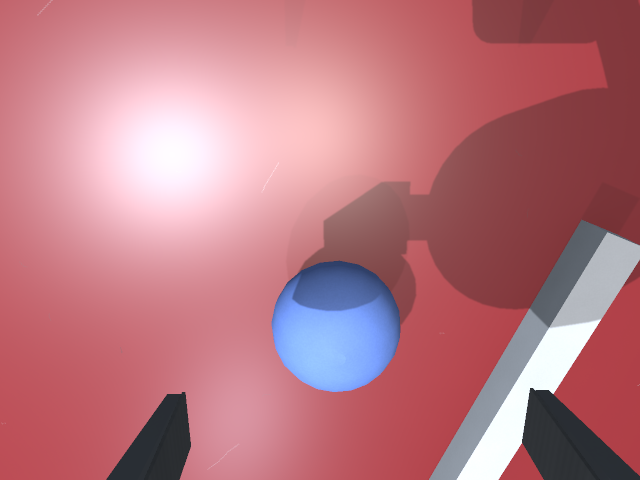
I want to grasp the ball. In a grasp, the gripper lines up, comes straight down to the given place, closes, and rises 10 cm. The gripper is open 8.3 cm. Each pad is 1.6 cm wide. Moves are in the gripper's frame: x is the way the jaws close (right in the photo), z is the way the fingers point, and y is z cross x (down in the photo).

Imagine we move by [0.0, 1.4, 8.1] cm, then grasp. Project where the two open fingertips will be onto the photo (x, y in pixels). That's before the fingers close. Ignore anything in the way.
[240, 317] and [439, 315]

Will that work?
Yes
